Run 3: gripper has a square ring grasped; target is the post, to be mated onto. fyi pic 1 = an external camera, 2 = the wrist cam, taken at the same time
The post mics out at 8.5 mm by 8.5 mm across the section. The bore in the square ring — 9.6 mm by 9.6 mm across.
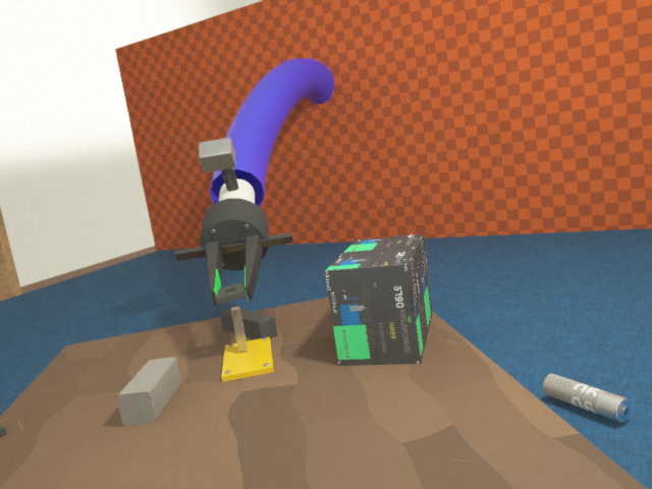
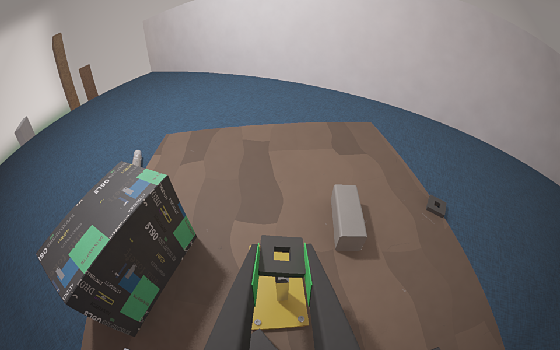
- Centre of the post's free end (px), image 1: [235, 306]
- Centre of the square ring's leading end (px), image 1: [232, 296]
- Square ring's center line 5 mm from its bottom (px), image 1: [230, 291]
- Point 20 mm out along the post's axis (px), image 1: [231, 285]
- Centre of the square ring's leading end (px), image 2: [281, 258]
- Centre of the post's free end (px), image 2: [281, 276]
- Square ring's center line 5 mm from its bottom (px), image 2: [282, 254]
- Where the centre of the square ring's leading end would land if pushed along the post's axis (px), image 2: [281, 267]
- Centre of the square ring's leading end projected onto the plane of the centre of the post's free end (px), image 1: [234, 308]

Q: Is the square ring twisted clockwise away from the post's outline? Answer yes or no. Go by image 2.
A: Yes

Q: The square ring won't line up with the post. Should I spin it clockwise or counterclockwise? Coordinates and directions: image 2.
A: Spin it 5° counterclockwise.

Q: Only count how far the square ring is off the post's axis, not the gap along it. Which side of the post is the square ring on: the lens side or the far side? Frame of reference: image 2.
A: the far side

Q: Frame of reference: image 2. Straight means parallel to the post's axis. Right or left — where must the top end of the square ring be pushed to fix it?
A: It must be pushed to the left.
